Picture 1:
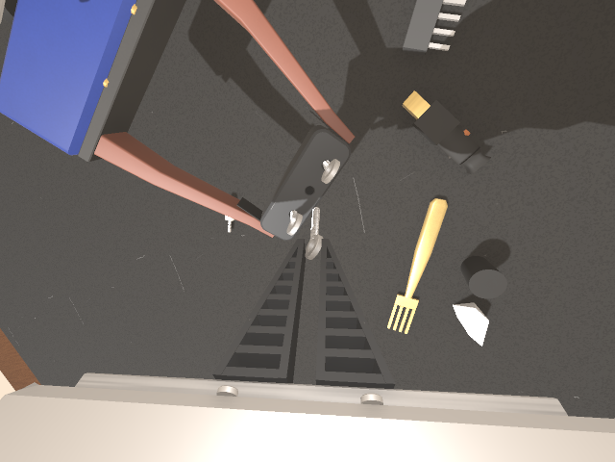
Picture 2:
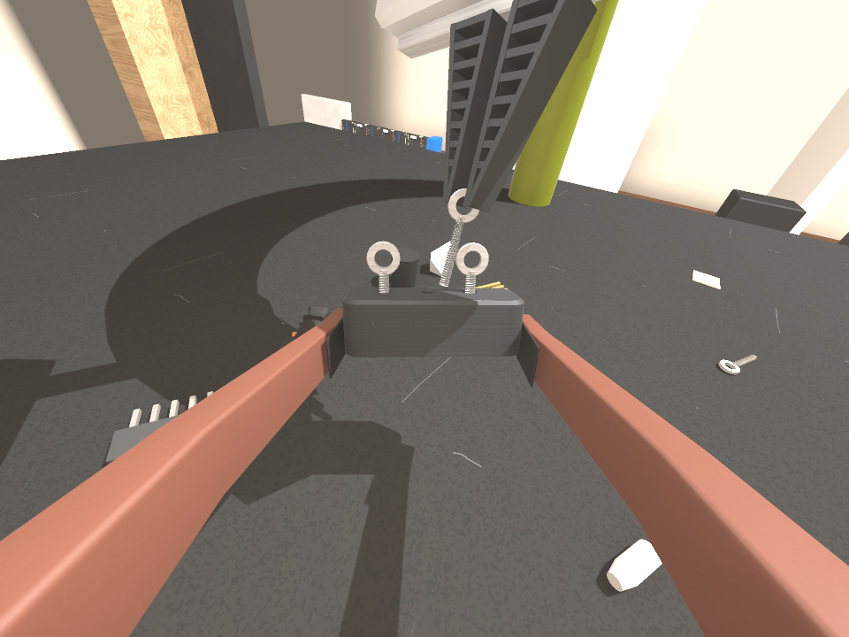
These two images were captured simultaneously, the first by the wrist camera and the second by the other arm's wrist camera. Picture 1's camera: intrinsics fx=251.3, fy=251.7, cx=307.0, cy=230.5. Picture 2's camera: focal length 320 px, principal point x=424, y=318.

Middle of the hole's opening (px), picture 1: x=309, y=190
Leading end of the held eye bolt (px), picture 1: x=316, y=209
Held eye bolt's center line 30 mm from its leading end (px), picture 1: x=313, y=244
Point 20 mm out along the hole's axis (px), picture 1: x=312, y=204
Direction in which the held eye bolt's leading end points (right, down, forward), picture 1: [0.07, -0.61, 0.79]
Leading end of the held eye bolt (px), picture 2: x=443, y=285
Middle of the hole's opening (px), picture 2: x=427, y=291
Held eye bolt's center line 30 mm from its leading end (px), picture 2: x=463, y=209
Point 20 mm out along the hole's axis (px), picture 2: x=428, y=237
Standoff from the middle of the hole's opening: 0.5 mm
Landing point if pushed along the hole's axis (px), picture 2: x=443, y=286
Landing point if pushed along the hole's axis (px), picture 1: x=316, y=209

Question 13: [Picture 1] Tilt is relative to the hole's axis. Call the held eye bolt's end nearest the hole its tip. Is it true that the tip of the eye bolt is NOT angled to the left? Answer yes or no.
yes

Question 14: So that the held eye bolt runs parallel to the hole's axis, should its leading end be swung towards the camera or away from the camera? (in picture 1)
Away

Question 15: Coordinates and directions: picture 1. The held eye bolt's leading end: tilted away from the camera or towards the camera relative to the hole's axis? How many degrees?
Towards, 8.0 degrees

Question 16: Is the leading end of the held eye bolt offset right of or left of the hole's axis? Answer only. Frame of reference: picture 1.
Right

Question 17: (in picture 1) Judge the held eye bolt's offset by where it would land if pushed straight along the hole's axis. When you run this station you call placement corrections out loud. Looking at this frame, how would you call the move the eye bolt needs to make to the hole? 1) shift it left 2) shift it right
1

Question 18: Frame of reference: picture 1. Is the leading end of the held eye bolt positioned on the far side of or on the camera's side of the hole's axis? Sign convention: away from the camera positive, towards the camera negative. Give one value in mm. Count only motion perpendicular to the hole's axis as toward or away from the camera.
11.4

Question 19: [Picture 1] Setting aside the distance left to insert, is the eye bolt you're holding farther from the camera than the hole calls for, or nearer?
Farther

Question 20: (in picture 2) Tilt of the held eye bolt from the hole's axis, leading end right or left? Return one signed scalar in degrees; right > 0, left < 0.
-12.2
